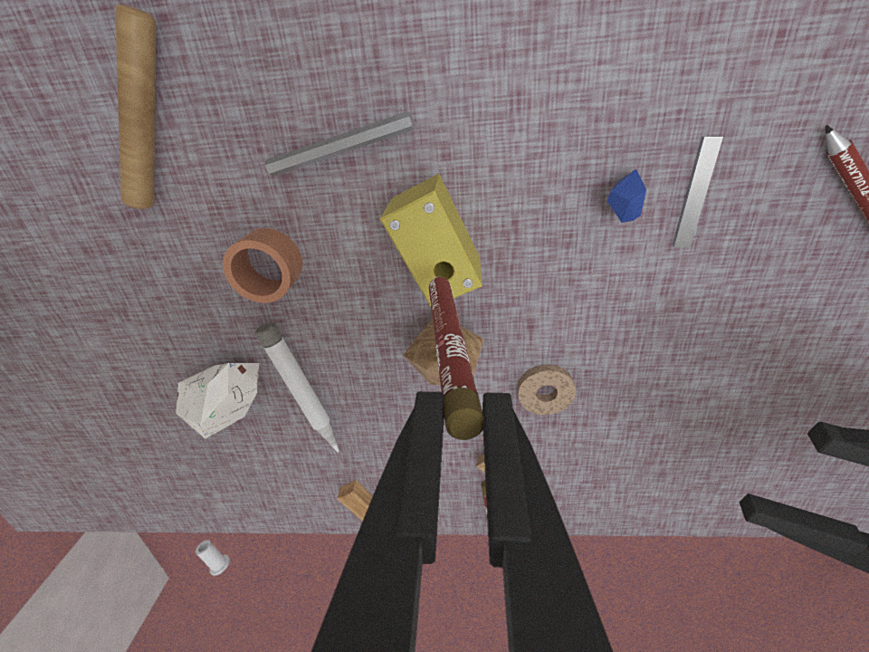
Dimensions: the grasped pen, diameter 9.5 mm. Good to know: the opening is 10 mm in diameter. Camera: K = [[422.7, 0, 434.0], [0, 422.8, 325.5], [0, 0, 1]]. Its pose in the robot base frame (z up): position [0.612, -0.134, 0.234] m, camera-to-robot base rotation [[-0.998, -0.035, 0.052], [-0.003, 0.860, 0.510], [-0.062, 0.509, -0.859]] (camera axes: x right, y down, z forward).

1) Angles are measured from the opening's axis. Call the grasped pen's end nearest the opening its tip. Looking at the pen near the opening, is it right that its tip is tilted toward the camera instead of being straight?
No
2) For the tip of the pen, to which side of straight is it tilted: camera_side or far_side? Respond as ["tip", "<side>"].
["tip", "far_side"]
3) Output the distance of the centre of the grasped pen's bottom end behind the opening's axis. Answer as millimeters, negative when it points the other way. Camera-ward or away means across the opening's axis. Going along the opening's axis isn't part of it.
-3
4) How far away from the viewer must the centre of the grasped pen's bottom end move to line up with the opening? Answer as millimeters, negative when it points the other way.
3
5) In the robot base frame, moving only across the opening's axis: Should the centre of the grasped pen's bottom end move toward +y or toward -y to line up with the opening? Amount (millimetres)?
+y, 3 mm
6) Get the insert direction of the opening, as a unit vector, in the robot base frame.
[0.00, 0.00, -1.00]
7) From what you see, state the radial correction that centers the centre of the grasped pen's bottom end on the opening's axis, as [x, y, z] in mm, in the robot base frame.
[-2.3, 3.2, 0.0]
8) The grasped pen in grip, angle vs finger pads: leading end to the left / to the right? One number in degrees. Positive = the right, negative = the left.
-7
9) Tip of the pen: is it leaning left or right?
Left.
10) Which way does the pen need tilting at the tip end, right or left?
Right
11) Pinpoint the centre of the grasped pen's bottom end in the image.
(437, 276)
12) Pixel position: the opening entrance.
(443, 271)
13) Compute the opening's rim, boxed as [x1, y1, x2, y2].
[433, 262, 453, 280]
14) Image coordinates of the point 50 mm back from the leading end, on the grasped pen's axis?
(446, 323)
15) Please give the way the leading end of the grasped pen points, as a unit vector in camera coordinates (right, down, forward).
[-0.06, -0.44, 0.90]
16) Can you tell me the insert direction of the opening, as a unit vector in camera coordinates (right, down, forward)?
[0.06, -0.51, 0.86]
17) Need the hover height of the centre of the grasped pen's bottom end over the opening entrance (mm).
13 mm
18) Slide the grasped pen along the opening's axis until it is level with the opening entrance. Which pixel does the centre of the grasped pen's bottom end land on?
(439, 265)
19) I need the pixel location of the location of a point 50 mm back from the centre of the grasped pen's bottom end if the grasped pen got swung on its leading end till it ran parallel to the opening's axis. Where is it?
(429, 333)
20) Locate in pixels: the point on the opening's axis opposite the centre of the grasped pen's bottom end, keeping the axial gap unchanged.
(442, 283)
